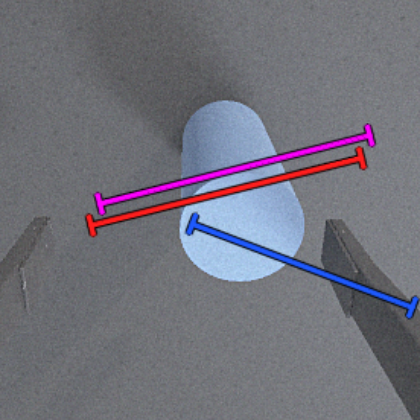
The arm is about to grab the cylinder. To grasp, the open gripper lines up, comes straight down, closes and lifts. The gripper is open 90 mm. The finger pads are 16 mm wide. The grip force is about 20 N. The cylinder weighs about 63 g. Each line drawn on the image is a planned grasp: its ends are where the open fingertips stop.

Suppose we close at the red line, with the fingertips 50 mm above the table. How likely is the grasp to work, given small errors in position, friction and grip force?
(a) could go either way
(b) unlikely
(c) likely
c
